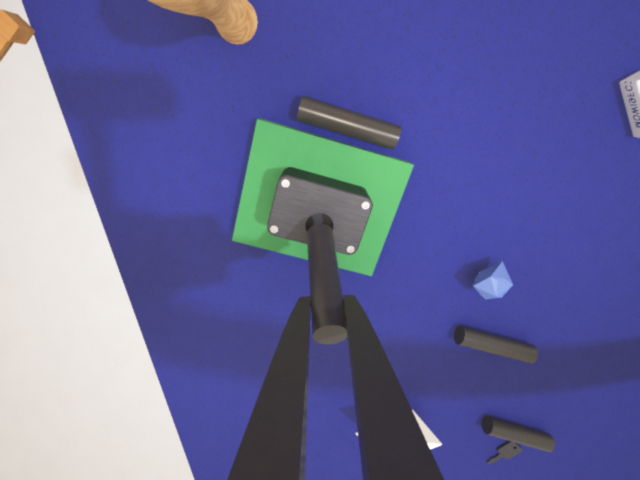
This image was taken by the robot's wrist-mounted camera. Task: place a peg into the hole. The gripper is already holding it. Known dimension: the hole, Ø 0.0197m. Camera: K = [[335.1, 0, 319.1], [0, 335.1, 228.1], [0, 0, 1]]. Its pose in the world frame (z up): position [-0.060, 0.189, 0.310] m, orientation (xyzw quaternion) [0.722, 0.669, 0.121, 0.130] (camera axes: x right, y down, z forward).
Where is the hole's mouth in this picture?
(319, 226)
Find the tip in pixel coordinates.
(319, 233)
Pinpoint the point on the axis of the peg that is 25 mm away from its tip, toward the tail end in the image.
(322, 262)
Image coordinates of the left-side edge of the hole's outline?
(305, 226)
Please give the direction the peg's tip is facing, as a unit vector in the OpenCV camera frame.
[-0.07, -0.67, 0.74]
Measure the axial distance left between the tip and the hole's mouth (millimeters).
13.5
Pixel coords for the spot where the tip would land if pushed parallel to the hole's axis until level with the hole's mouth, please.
(319, 226)
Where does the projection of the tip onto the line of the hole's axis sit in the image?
(319, 233)
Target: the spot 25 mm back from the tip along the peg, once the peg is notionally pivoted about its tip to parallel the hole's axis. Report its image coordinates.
(320, 249)
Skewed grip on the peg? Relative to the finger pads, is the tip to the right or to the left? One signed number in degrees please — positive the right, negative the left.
-3
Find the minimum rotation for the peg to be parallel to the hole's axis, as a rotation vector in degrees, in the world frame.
[2, -22, 0]
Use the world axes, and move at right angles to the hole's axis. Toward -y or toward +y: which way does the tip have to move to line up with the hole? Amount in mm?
0.3 mm -y
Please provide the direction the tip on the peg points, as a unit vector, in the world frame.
[-0.37, -0.04, -0.93]
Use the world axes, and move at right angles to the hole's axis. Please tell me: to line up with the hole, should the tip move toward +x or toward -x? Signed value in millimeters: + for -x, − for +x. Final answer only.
0.3
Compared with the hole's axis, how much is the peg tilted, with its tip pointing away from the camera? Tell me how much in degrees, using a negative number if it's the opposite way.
-21
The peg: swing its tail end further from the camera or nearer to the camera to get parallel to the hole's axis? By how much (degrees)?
21° nearer
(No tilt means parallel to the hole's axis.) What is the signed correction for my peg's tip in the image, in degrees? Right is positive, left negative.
4°
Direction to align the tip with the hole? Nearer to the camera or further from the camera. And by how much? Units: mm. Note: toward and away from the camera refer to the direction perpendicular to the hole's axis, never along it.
0.3 mm nearer
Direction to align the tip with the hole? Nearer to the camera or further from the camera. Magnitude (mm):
0.3 mm nearer
